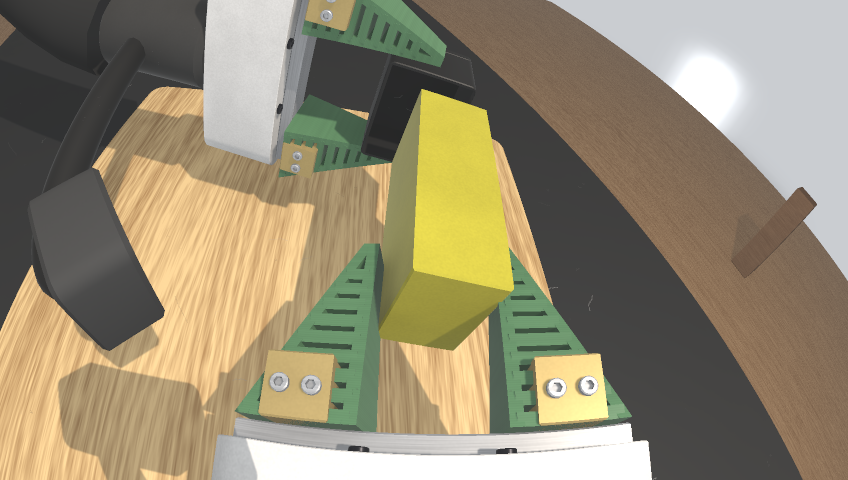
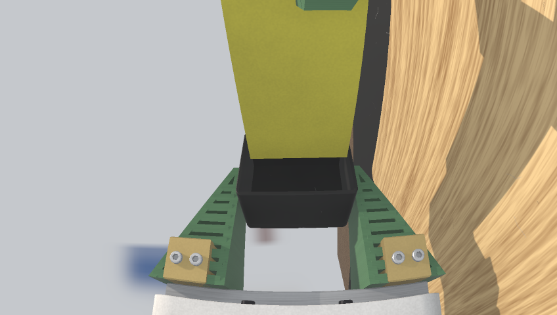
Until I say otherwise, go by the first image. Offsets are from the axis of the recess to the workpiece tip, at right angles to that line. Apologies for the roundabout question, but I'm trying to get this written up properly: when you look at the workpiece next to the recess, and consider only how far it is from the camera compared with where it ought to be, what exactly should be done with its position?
Move it closer to the camera

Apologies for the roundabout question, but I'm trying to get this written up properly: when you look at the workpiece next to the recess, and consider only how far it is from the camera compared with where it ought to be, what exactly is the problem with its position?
It's too far from the camera

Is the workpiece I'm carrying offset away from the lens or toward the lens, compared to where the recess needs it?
It's offset away from the lens.

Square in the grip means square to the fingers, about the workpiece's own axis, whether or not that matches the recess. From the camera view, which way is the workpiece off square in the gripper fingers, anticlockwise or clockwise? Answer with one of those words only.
clockwise

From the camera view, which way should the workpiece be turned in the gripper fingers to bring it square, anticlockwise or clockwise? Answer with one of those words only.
anticlockwise

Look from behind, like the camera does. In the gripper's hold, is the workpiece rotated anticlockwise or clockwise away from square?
It's rotated clockwise by 20 degrees.

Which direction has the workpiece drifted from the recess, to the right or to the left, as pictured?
It has drifted to the right.

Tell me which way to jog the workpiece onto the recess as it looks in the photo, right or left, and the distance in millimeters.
Left, 9.5 millimeters
